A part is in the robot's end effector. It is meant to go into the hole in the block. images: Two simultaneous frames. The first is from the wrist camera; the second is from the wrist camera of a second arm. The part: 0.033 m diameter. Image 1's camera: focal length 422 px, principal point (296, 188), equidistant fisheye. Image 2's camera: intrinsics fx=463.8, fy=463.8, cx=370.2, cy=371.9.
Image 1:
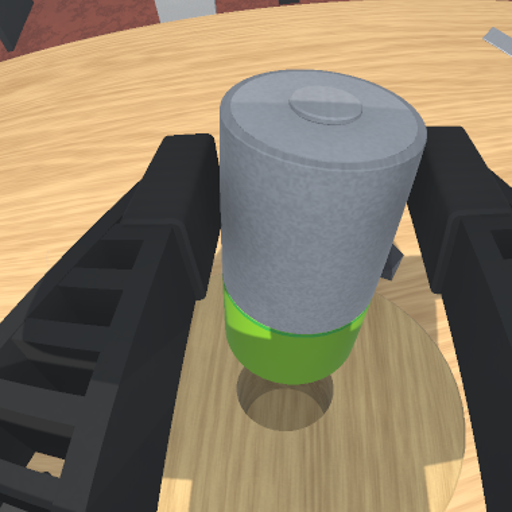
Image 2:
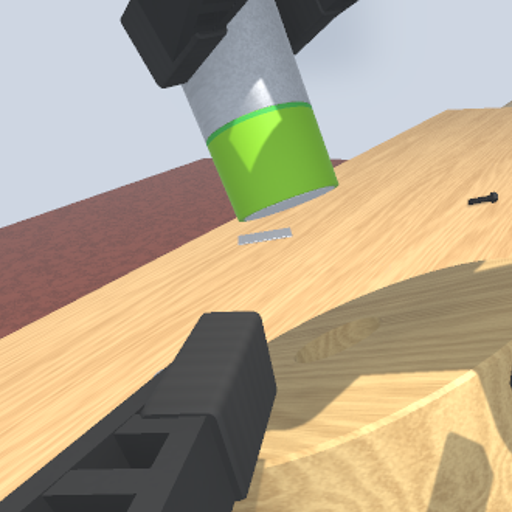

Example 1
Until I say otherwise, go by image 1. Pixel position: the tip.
(290, 327)
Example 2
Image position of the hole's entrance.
(285, 387)
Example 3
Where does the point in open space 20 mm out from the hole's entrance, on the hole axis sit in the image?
(285, 359)
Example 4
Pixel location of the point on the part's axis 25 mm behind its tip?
(301, 262)
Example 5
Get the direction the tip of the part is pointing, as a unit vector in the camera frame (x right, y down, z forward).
[-0.10, 0.78, 0.62]
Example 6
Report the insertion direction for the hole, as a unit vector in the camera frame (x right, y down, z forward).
[-0.02, 0.79, 0.61]
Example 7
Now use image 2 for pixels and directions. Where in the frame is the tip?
(289, 204)
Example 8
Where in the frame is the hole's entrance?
(337, 338)
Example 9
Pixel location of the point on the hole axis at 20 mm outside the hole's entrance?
(312, 286)
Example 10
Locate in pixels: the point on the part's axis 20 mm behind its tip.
(263, 137)
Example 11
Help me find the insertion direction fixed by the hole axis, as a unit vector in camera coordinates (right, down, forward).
[0.39, 0.86, 0.33]
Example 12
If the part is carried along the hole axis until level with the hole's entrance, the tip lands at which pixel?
(349, 335)
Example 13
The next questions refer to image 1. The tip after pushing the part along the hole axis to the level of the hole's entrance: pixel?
(289, 399)
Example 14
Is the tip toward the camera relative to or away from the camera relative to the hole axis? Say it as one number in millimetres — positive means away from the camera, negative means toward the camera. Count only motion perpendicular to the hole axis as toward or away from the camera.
-5.0
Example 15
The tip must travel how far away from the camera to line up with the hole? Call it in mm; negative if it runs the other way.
5.0
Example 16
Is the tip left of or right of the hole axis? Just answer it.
Right
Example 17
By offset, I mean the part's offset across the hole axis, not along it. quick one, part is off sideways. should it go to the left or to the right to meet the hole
to the left
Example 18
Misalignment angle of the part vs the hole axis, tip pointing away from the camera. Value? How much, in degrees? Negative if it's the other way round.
1
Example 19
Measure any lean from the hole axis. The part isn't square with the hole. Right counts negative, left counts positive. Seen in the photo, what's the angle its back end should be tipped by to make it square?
4°
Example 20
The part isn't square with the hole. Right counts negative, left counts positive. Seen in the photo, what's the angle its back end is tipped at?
-4°
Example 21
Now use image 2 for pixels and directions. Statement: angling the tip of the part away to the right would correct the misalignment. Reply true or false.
true
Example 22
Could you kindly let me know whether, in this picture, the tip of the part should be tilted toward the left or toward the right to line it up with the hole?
The tip should be tilted toward the right.
